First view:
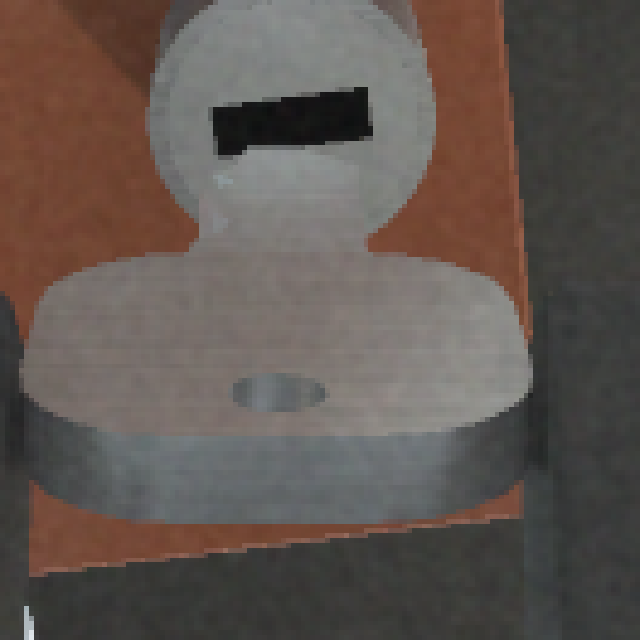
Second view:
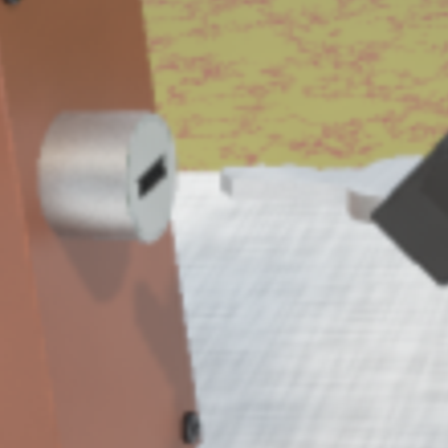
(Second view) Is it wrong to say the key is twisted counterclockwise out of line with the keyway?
Yes
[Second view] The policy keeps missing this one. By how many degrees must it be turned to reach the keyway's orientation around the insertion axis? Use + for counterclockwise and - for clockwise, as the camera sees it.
8°
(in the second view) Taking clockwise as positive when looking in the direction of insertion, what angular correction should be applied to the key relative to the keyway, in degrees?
-8°
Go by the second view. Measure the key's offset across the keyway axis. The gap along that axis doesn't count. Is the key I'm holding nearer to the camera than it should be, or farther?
It's farther than it should be.
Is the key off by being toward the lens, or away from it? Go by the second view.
Away from the lens, 1 mm.
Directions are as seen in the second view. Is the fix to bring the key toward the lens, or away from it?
Toward the lens, 1 mm.
